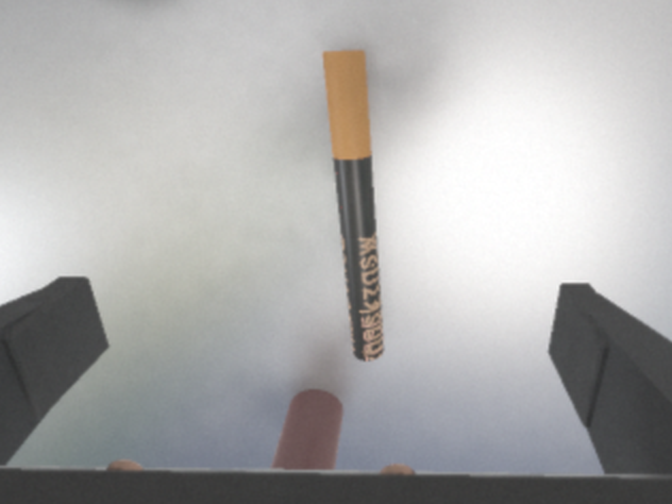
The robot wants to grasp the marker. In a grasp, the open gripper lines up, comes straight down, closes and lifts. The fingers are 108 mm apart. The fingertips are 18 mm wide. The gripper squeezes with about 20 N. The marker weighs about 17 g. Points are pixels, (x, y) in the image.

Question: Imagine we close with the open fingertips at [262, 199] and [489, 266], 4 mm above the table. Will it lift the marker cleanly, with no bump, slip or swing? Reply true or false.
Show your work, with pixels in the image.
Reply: Way in: clear.
The fingers overlap it by 12 mm from their tips.
Width at the pads: 21 mm
Once gripped, the pads press on it head-on.
Weight: about 17 g
Center of mass: [357, 220], 5 mm horizontally from the middle of where it's gripped
The pads can hold that.
Answer: true
